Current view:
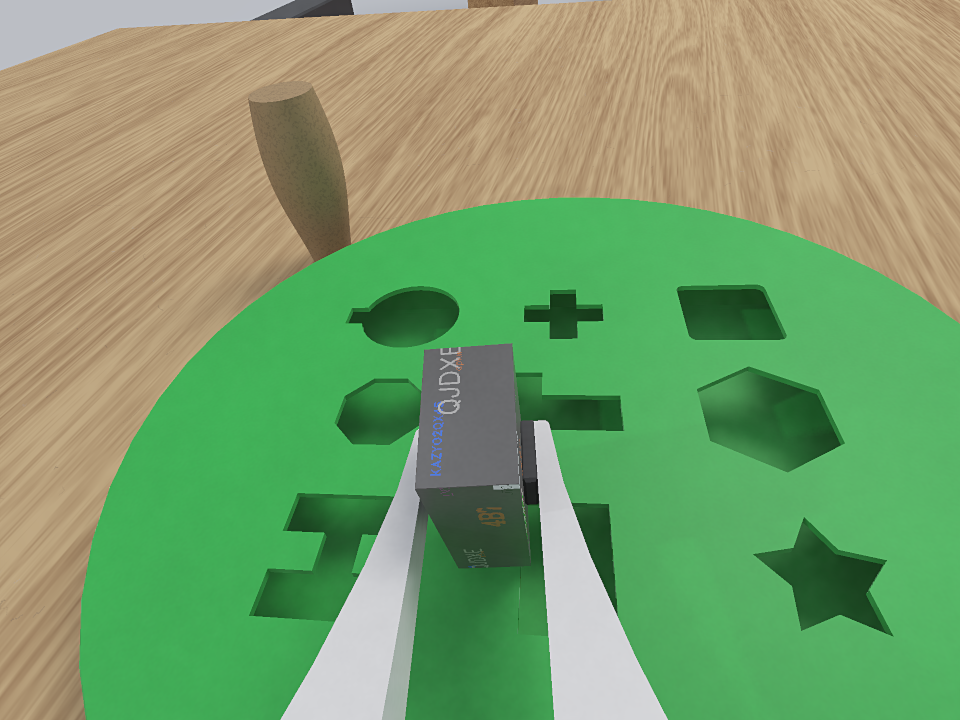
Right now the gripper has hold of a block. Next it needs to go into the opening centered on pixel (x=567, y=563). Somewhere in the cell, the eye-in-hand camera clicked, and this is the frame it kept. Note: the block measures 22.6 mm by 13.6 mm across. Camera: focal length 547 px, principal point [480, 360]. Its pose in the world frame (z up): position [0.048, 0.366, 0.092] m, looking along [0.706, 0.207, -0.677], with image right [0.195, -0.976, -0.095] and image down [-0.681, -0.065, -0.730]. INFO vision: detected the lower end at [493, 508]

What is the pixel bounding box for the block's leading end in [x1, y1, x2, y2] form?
[458, 454, 531, 568]
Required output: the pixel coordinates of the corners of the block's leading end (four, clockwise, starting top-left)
[460, 458], [524, 454], [531, 566], [458, 568]
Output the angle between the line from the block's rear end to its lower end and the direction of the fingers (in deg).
71.6
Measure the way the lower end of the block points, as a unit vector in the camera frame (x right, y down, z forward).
[0.12, 0.57, 0.81]
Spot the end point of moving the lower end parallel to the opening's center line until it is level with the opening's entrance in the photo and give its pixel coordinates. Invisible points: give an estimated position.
[494, 515]
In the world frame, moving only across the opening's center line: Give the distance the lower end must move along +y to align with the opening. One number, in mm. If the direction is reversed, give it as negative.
-15
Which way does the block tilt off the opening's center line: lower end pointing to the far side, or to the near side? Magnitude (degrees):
11.8° to the far side
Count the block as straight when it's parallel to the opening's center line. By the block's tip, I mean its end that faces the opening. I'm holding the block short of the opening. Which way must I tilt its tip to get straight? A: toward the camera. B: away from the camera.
A
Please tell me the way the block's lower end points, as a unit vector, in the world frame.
[0.20, 0.02, -0.98]
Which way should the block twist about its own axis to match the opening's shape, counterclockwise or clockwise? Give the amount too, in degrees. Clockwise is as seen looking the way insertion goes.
4.8° clockwise
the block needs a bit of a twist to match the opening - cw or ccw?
cw
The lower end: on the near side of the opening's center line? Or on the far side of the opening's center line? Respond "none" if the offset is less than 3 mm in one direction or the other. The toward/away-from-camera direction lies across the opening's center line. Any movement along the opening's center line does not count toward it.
far side
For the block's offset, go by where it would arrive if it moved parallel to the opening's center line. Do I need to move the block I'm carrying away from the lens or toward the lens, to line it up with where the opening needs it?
I need to move it toward the lens.
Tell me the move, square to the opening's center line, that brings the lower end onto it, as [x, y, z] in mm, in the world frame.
[-8.1, -15.2, 0.0]
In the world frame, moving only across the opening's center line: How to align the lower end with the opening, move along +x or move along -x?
-x
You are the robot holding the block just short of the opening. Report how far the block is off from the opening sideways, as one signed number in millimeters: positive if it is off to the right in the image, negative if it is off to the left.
-13 mm
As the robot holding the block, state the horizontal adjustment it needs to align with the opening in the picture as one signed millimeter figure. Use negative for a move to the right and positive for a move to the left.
-13 mm
